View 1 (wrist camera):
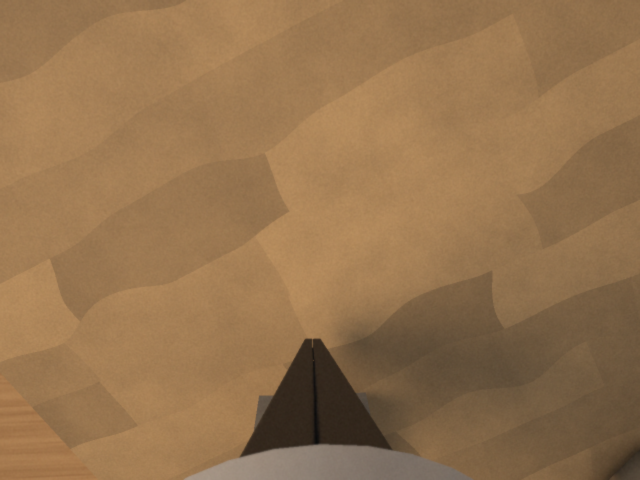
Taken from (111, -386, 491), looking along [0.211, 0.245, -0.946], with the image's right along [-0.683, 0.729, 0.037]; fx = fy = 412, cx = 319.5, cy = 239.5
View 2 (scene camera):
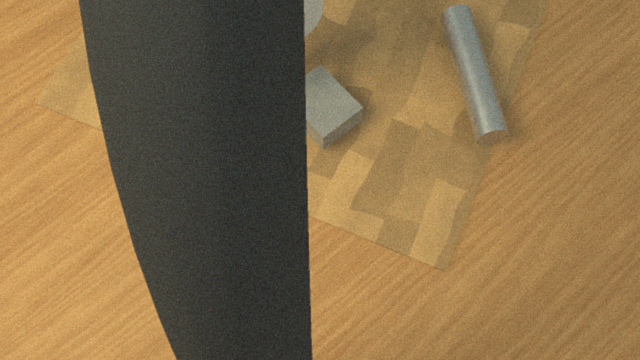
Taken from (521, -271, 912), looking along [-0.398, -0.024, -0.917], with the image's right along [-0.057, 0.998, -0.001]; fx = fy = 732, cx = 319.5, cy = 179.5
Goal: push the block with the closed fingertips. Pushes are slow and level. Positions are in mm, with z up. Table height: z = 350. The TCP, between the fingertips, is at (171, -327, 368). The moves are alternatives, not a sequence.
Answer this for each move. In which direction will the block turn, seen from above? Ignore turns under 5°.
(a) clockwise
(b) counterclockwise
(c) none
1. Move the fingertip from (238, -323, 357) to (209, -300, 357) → a
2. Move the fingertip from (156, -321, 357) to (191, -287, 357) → a
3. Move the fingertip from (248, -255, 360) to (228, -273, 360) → c
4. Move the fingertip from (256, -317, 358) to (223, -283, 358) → b
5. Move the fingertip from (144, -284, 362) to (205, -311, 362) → b
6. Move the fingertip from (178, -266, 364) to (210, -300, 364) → b
